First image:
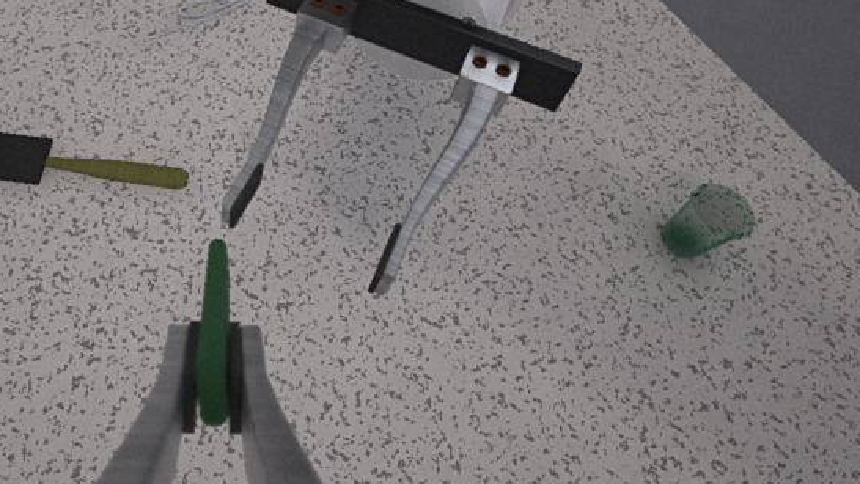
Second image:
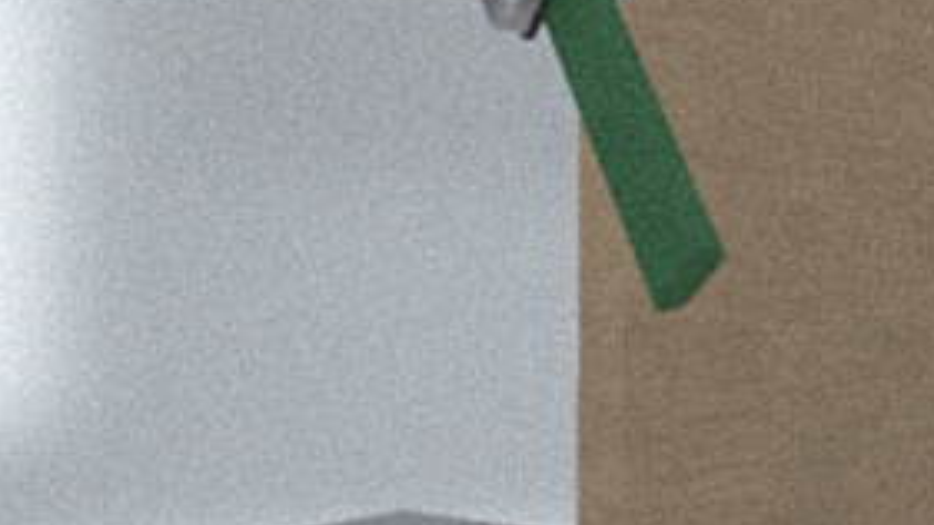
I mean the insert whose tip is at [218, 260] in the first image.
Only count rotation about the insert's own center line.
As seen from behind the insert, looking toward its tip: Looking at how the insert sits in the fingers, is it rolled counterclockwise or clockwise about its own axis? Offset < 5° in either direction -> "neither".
counterclockwise

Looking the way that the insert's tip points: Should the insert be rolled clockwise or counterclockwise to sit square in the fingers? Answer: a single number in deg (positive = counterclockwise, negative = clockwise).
-6.8

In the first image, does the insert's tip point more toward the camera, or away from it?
away

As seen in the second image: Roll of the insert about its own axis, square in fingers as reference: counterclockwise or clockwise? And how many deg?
clockwise, 6.8°
